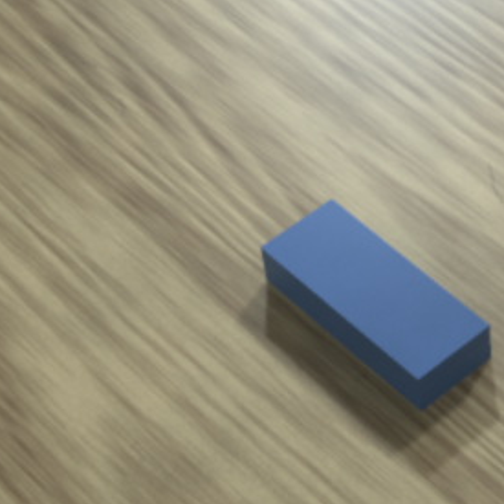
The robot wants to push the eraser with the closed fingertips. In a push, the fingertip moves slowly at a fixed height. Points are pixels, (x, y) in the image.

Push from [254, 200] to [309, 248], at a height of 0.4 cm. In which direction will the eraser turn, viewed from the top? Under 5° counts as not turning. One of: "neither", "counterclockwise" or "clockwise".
neither
